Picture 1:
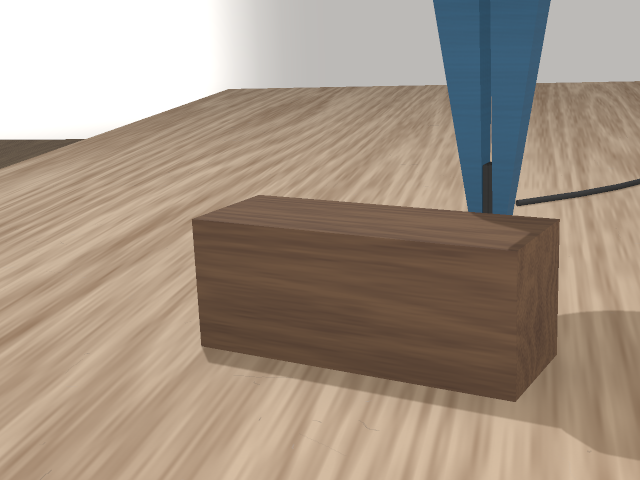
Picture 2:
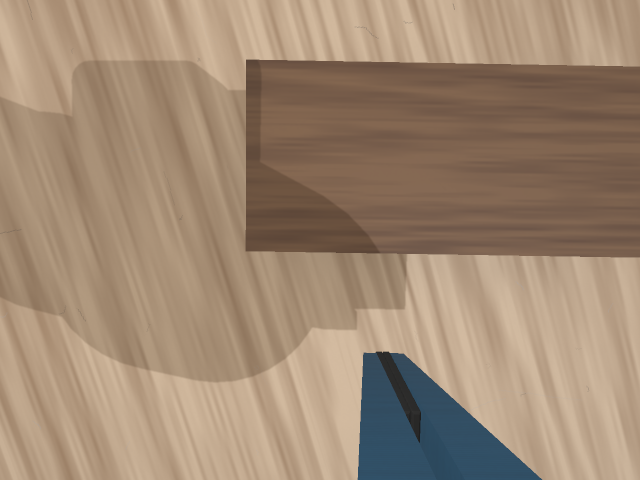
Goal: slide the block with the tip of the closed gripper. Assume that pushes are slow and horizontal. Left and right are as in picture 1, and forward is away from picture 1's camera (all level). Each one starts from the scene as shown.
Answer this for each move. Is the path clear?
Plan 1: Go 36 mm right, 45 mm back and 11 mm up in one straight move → Yes.
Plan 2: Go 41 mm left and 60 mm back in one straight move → No.
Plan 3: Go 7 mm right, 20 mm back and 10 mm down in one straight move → Yes.
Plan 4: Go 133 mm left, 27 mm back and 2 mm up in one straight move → No.
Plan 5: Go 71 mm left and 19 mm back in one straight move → No.
